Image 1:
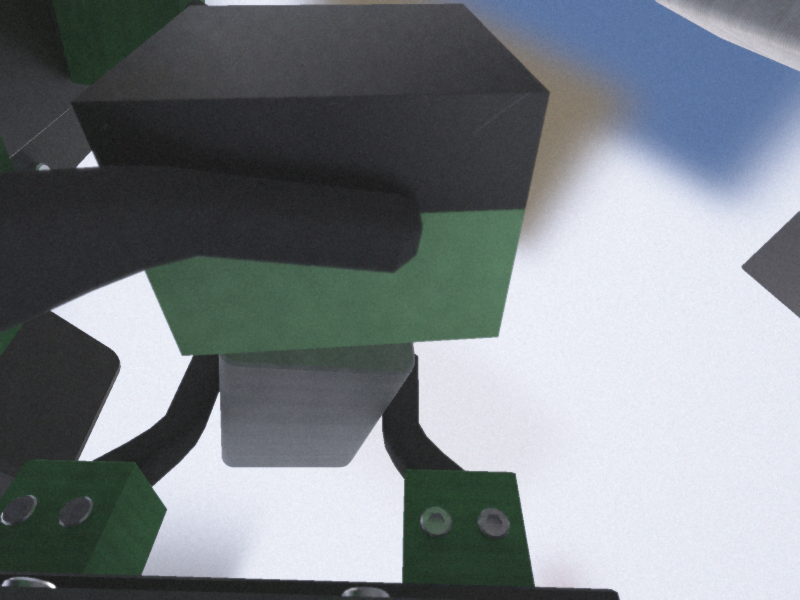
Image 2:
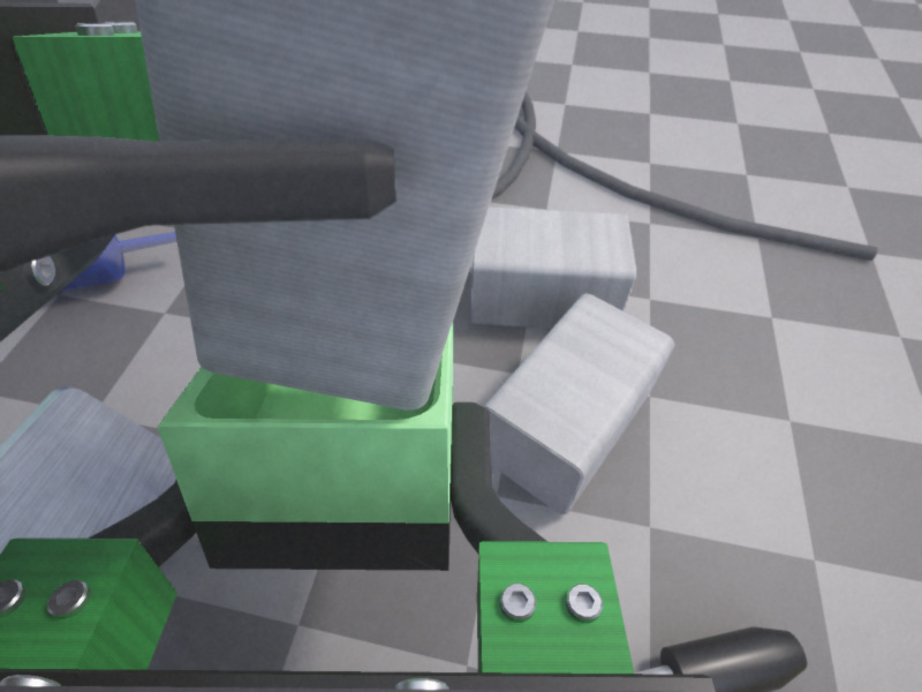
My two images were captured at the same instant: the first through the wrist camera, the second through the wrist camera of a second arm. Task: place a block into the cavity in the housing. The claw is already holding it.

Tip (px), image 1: (323, 288)
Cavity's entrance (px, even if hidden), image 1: (343, 256)
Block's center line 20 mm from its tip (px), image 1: (307, 348)
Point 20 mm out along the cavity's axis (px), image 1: (351, 348)
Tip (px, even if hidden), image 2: (336, 314)
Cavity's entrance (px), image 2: (331, 347)
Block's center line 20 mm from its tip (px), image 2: (348, 192)
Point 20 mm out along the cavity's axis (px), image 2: (314, 223)
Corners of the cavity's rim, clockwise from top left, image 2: (260, 299), (440, 300), (431, 415), (179, 413)
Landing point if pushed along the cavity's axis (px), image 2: (343, 361)
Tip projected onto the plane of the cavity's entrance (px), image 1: (318, 247)
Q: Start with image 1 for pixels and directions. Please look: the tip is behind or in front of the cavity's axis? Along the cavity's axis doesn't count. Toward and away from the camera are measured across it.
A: Behind
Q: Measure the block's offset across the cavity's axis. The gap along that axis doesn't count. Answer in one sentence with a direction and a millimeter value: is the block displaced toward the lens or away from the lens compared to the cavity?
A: It is displaced 2.8 mm away from the lens.
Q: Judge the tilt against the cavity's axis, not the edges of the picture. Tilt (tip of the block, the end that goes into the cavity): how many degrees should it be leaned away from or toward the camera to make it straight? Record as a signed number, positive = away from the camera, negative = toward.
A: 15°
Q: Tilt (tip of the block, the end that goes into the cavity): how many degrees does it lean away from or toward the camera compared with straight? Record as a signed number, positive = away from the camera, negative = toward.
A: -15°
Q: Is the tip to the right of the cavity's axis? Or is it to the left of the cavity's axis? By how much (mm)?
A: 3.6 mm left
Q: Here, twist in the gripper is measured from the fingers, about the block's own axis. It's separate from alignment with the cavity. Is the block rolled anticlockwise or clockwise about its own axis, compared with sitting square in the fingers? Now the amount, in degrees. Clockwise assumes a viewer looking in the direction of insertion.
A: 6° clockwise
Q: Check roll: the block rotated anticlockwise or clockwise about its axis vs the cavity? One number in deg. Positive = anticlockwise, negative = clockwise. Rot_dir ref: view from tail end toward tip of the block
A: -2
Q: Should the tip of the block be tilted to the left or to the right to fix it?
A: The tip should be tilted to the left.
